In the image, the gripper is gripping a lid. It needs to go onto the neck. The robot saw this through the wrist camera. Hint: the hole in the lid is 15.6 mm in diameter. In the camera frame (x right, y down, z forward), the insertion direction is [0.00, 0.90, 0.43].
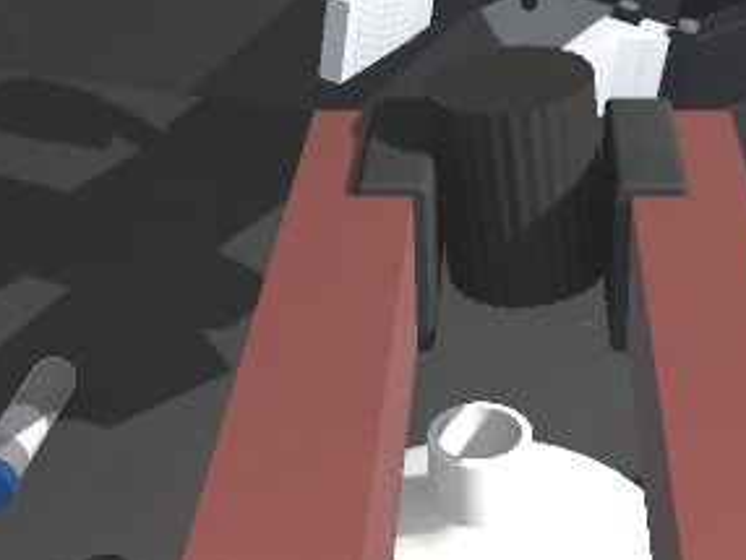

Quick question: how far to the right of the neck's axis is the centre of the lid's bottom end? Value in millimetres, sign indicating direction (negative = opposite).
7
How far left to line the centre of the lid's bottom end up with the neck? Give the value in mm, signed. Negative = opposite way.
7
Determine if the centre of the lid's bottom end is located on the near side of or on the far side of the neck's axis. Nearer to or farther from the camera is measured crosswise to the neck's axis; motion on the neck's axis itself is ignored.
near side
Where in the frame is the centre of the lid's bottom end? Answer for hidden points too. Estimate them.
[529, 265]
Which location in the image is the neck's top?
[479, 432]
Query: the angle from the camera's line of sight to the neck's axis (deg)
53
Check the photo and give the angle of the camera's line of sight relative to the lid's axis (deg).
60
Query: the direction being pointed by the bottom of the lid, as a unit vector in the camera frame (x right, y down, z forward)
[0.10, 0.90, 0.42]
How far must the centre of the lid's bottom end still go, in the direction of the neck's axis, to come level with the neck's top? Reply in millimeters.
30 mm
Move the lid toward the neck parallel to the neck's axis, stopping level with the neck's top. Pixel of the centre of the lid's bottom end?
[528, 456]
